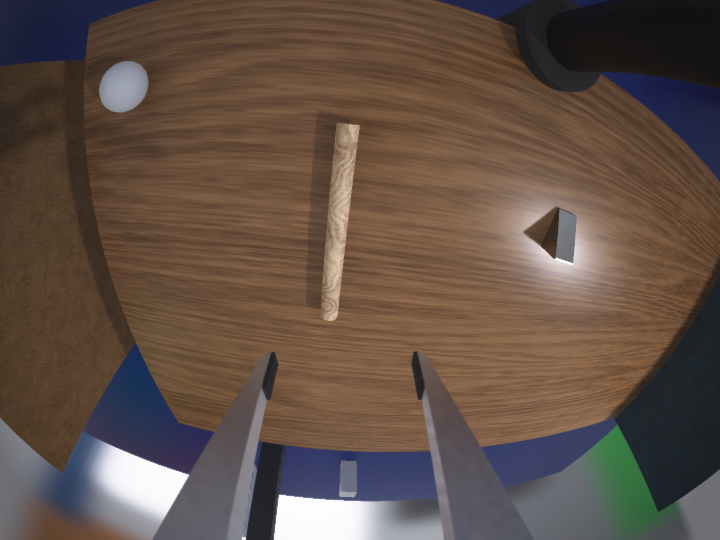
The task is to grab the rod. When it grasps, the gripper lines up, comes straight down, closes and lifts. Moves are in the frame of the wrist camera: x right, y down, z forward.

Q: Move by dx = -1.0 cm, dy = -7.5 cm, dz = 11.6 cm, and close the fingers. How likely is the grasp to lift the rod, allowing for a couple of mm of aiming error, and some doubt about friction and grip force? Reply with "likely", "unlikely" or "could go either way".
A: likely

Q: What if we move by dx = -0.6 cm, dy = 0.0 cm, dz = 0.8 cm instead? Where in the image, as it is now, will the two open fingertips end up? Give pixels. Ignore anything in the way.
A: [270, 353] and [398, 353]

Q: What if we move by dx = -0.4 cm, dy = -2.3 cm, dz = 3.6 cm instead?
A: [285, 303] and [396, 302]
